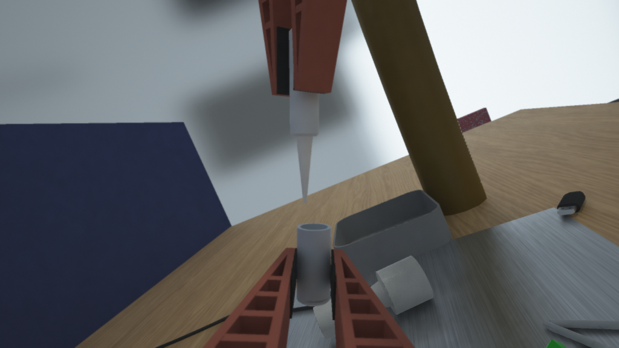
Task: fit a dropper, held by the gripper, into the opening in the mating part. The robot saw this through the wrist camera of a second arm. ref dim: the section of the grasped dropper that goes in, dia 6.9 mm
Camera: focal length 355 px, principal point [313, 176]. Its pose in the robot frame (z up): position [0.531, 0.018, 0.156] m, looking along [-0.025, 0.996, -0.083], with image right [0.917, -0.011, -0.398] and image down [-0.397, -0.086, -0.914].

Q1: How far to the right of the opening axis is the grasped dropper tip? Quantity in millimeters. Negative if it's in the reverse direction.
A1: -4
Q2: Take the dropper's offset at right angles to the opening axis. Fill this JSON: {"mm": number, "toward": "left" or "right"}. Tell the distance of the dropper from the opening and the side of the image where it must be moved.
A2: {"mm": 4, "toward": "right"}
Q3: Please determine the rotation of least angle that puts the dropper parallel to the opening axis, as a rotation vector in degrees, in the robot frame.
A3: [0, 1, 0]
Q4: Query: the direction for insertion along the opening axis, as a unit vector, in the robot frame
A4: [-0.41, 0.00, -0.91]
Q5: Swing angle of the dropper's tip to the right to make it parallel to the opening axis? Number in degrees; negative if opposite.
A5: -1
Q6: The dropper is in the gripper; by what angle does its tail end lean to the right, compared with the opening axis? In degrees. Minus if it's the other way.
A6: -1
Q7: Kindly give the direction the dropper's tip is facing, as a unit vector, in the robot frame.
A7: [-0.39, 0.01, -0.92]
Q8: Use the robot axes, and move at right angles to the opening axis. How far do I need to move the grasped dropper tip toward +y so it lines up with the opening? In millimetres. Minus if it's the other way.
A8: -3
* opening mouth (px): [314, 226]
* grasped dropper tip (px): [304, 202]
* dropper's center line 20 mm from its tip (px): [304, 154]
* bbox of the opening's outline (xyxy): [300, 223, 327, 230]
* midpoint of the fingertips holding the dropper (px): [300, 93]
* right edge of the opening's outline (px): [327, 226]
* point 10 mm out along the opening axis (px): [314, 202]
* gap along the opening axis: 10 mm
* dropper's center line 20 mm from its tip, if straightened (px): [305, 154]
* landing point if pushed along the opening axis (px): [304, 225]
